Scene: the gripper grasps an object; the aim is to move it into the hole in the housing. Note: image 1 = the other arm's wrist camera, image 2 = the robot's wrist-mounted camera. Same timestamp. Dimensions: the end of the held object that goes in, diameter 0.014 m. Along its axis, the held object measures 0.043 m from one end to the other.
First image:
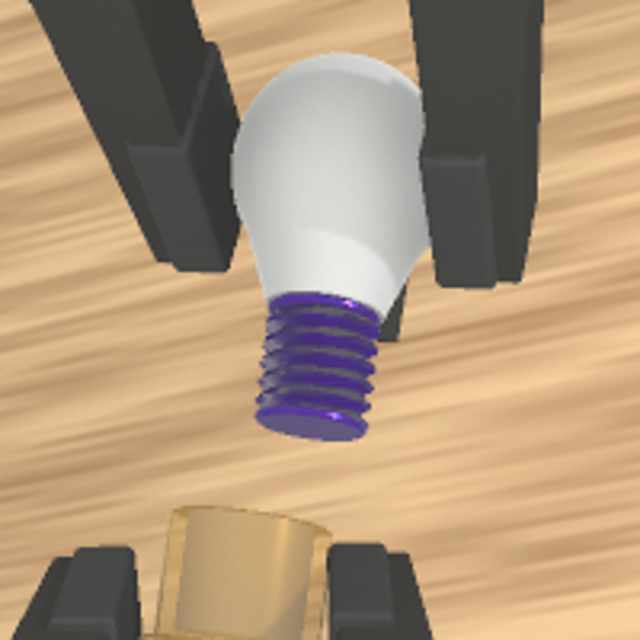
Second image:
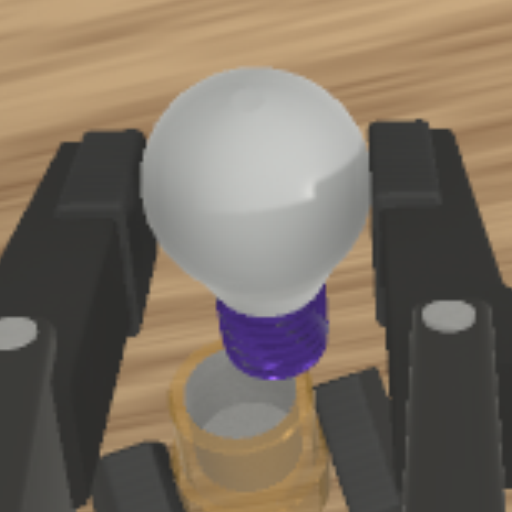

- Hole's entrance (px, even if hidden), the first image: (252, 521)
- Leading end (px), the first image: (310, 428)
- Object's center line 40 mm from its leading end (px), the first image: (352, 92)
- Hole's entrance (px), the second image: (240, 391)
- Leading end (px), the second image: (276, 339)
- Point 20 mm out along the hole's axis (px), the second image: (225, 301)
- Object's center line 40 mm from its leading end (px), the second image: (250, 119)
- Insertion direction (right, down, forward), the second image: [-0.01, 0.63, 0.78]
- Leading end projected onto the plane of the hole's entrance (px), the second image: (282, 390)
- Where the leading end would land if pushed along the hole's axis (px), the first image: (298, 526)
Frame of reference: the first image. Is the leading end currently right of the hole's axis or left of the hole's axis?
Right
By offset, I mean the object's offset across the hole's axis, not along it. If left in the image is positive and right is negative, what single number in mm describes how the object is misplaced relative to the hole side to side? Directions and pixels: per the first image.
-5.4 mm
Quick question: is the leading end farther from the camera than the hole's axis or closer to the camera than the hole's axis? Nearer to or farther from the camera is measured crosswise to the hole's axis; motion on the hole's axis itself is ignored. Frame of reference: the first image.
Closer
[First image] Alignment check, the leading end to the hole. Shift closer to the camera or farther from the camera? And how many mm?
Farther, 1.8 mm
